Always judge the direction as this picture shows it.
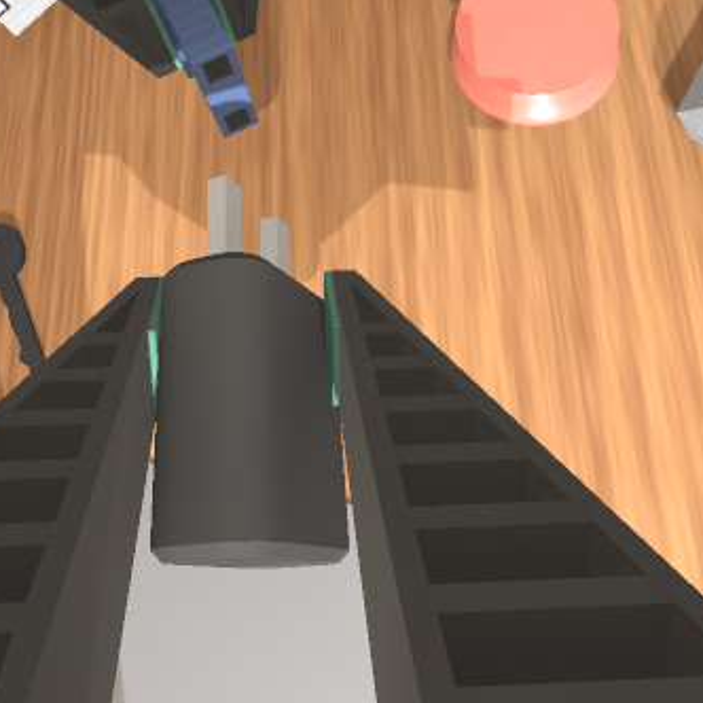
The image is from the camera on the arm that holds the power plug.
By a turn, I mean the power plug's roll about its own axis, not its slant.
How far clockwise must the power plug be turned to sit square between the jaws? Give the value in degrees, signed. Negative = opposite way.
26.2
